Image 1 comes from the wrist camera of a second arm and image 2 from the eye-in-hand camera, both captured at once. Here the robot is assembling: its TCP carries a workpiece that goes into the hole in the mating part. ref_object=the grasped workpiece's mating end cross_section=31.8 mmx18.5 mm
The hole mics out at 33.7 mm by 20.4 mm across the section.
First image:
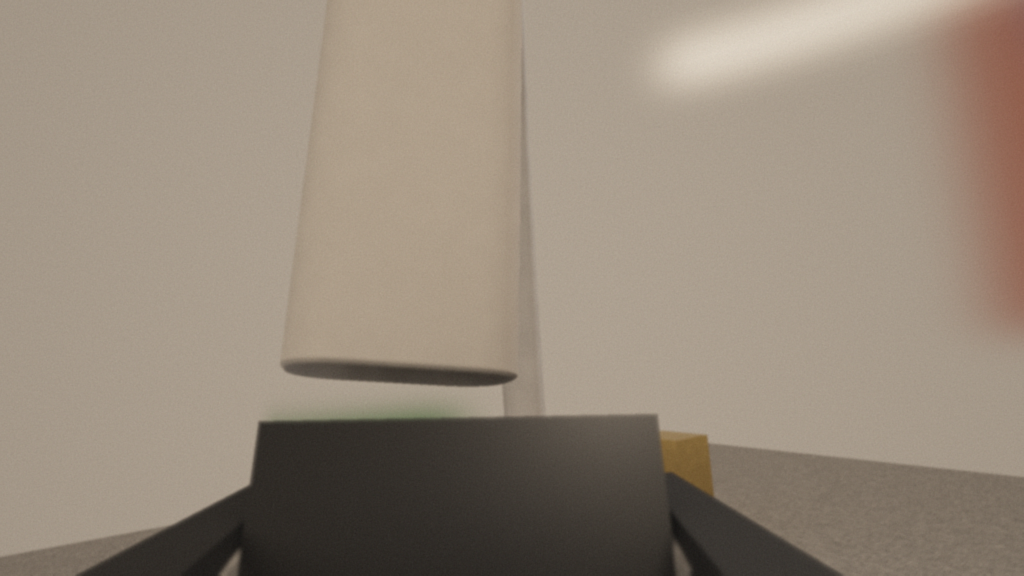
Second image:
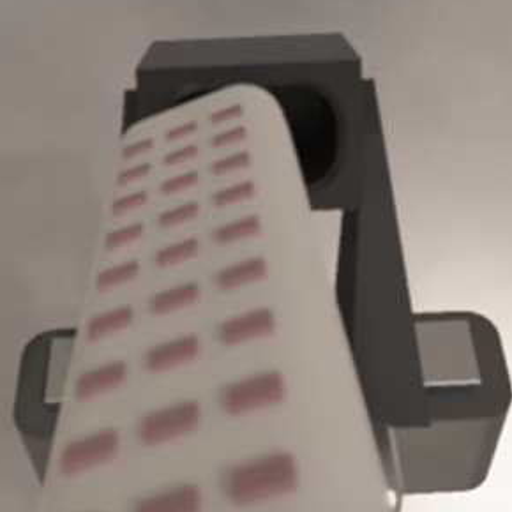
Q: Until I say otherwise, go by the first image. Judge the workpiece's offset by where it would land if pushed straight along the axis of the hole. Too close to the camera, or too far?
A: Too far.
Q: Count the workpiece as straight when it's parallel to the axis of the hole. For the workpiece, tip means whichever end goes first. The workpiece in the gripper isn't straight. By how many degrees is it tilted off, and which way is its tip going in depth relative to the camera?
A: 5.7°, tip away from the camera
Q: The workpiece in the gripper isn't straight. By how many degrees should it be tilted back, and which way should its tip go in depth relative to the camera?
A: 5.7°, tip toward the camera
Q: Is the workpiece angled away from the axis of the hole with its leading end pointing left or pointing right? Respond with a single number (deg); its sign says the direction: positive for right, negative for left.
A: -1.4
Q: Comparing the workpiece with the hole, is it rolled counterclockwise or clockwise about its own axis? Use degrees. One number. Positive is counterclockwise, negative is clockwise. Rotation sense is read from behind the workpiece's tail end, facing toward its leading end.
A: 18.7
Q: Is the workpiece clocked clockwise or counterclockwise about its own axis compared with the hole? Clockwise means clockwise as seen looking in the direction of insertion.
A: counterclockwise
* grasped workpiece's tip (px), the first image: x=402, y=376
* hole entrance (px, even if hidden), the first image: x=466, y=435
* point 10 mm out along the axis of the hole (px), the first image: x=467, y=362
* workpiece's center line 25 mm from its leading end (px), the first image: x=413, y=210
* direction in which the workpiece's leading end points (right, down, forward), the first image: [-0.02, 0.96, -0.28]
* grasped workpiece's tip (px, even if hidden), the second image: x=203, y=149
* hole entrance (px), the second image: x=251, y=141
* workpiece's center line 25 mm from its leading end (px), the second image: x=204, y=198
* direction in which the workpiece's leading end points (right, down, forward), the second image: [-0.06, -0.44, 0.90]
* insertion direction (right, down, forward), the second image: [-0.02, -0.35, 0.94]
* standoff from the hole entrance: 8.4 mm
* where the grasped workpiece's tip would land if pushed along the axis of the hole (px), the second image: x=205, y=138
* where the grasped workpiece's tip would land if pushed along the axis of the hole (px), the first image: x=399, y=437
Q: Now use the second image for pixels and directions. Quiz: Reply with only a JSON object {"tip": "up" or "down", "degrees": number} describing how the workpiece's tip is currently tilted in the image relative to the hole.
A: {"tip": "up", "degrees": 5.4}
